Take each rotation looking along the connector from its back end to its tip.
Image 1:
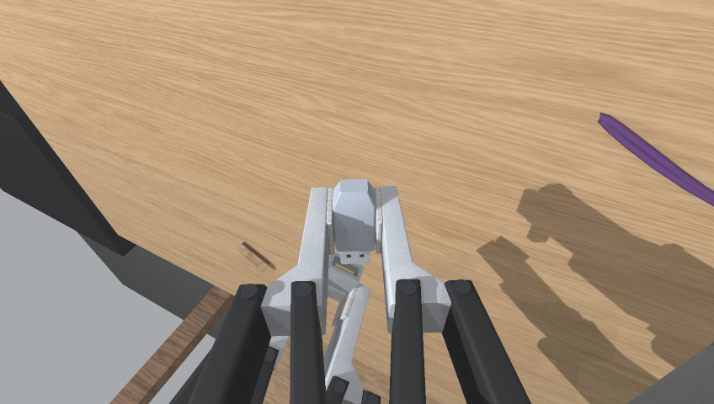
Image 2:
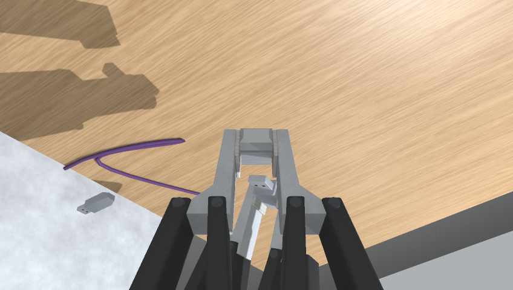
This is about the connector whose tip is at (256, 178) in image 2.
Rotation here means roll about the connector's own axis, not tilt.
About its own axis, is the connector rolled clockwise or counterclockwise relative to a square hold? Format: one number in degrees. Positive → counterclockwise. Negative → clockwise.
0.0

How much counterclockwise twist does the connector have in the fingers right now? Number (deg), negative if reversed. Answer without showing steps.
0.0

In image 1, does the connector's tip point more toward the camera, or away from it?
away
